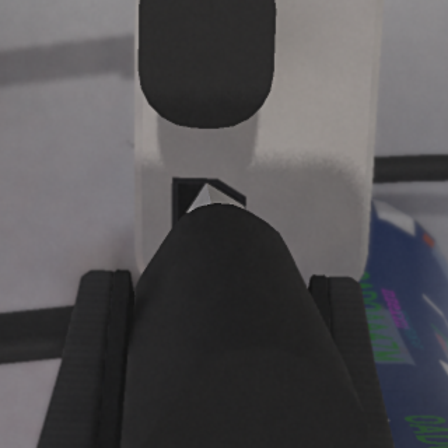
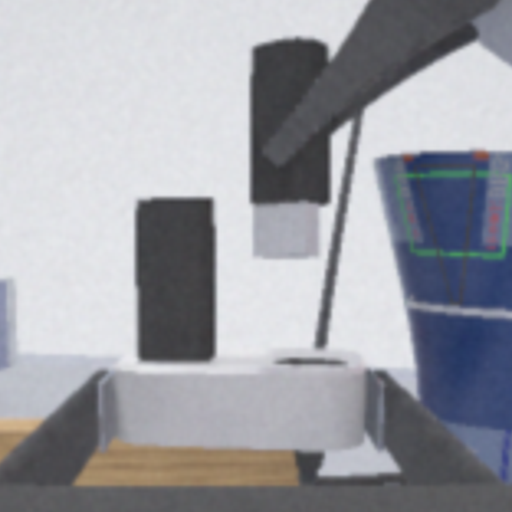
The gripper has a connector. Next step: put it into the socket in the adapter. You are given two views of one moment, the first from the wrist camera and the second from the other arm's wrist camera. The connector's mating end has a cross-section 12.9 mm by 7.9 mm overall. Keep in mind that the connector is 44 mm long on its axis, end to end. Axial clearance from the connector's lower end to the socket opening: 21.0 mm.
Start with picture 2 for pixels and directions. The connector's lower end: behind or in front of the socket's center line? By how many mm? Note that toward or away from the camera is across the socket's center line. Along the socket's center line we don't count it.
0.3 mm behind

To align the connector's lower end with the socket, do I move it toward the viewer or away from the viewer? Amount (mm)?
0.3 mm toward

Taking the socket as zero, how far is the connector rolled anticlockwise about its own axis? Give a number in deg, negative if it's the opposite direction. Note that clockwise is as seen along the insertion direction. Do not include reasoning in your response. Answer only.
-32

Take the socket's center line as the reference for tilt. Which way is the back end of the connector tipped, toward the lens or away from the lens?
Away from the lens

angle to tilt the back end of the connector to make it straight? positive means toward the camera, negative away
+5°

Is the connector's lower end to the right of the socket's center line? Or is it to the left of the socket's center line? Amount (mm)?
4.3 mm left

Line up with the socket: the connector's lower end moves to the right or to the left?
right
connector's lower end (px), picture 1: (204, 250)
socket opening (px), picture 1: (208, 232)
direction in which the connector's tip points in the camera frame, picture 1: [-0.05, -0.21, 0.98]
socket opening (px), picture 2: (310, 361)
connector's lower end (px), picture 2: (290, 257)
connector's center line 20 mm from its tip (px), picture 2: (290, 159)
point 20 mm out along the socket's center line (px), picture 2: (311, 263)
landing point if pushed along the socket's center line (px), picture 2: (289, 361)
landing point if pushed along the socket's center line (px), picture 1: (208, 201)

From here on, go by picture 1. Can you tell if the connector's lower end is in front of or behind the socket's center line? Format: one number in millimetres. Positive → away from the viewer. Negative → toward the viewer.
-4.3

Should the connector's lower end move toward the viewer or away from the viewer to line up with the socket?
away
